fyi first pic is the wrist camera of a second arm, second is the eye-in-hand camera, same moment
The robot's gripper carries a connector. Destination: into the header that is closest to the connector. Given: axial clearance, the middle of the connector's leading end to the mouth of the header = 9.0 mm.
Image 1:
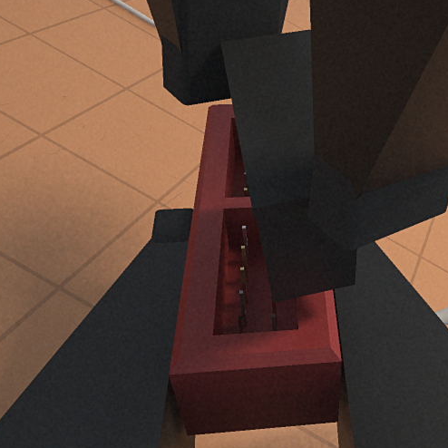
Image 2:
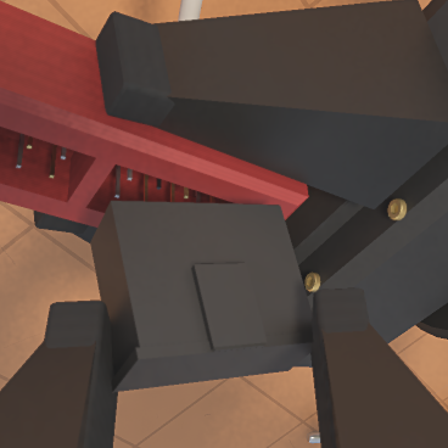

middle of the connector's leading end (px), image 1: (296, 218)
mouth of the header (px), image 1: (256, 262)
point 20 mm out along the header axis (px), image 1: (249, 183)
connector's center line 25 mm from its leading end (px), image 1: (287, 127)
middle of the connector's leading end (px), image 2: (187, 221)
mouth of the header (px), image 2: (179, 211)
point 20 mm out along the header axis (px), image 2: (181, 294)
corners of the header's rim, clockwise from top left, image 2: (115, 164), (267, 213), (232, 249), (85, 207)
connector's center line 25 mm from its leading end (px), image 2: (216, 343)
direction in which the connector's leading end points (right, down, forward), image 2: [-0.28, -0.89, 0.36]
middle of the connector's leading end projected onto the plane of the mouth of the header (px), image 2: (186, 185)
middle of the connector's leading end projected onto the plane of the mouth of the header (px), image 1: (297, 251)
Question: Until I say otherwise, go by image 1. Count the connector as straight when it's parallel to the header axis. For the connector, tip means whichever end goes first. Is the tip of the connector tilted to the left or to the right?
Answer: The tip is tilted to the right.
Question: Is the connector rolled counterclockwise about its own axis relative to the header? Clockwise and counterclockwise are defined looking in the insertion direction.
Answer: yes
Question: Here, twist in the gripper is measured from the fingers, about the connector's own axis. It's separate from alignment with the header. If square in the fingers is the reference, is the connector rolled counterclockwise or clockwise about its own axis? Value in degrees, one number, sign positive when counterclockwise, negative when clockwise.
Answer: -25
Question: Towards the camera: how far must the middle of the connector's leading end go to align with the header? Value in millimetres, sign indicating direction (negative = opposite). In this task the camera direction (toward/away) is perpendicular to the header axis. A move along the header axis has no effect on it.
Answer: 2
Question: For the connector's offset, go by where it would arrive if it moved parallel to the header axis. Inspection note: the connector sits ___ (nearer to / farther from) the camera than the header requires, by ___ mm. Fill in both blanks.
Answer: Farther from, 2 mm
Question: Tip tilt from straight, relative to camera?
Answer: 13° away from the camera.
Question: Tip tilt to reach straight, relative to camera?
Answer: 13° toward the camera.
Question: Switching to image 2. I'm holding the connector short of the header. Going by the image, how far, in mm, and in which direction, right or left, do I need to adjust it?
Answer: 2 mm, left
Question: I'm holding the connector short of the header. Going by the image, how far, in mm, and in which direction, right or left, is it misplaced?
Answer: 2 mm, right
